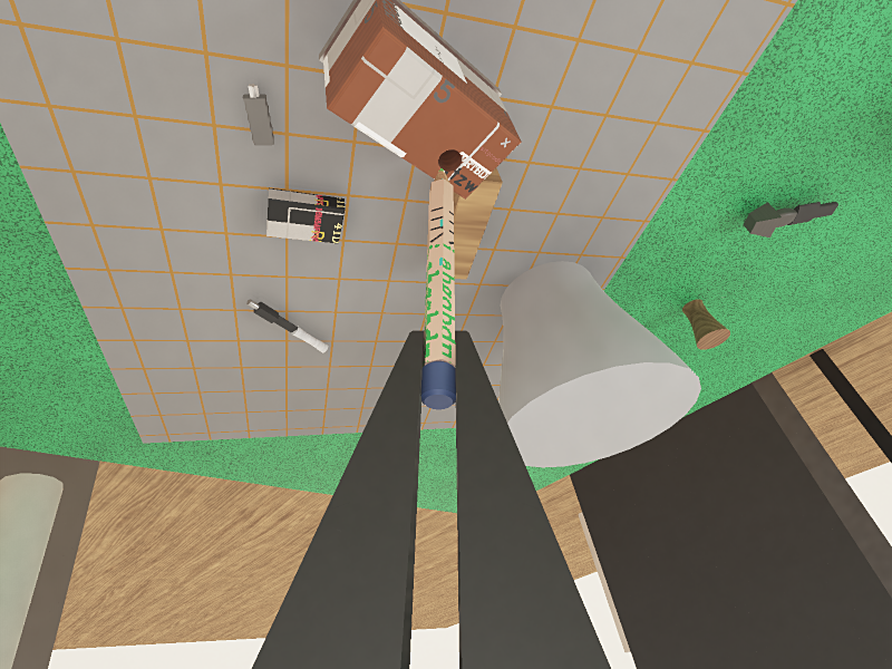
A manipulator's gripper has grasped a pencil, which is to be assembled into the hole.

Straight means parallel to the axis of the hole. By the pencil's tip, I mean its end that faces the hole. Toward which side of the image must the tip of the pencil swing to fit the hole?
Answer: Left
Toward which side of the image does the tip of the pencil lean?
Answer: Right
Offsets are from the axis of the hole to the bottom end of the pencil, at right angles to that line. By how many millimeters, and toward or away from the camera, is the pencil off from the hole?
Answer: 3.9 mm toward the camera.
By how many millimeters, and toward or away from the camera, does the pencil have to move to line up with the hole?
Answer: 3.9 mm away from the camera.
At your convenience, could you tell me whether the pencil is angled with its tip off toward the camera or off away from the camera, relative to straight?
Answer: Away
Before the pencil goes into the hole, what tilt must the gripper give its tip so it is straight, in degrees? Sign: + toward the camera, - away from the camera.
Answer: +4°
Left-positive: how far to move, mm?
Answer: -4.3 mm
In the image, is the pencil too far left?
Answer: Yes
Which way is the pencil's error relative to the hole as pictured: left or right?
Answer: Left
